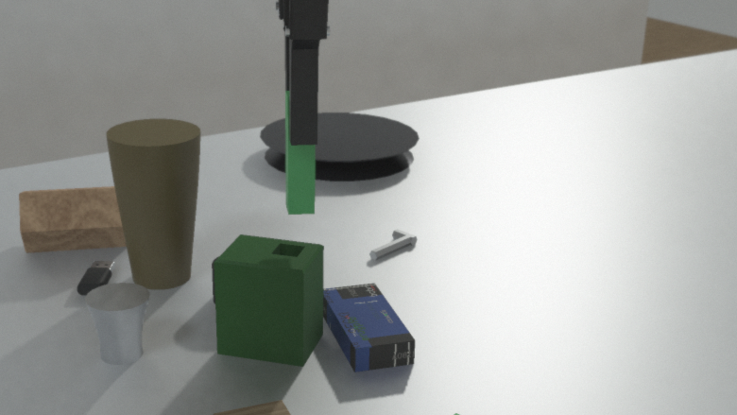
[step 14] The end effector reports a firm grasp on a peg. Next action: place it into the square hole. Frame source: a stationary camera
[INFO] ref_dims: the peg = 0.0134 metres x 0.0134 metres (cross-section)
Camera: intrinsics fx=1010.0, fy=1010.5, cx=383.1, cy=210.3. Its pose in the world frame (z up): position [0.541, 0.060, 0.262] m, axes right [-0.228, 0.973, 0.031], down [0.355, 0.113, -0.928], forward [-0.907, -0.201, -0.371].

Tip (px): (300, 209)
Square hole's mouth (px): (288, 250)
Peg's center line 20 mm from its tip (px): (300, 172)
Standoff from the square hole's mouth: 15.6 mm
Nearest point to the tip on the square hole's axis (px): (288, 221)
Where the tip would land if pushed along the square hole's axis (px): (300, 237)
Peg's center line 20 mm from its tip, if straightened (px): (300, 173)
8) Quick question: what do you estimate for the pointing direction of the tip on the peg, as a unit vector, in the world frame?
[0.03, 0.01, -1.00]
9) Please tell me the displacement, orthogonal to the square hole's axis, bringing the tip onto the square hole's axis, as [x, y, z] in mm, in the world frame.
[16.8, -1.0, 0.0]
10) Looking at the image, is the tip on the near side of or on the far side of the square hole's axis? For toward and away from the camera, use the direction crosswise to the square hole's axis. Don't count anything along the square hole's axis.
Far side
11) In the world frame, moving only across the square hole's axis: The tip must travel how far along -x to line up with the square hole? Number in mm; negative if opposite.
-16.8
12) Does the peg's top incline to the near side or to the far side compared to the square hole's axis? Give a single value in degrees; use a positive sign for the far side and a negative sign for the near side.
2
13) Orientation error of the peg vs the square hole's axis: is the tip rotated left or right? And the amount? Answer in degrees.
0°
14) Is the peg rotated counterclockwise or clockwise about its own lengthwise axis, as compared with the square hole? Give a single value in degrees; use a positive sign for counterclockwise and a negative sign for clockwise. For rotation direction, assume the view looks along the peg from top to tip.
24
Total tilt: 2°
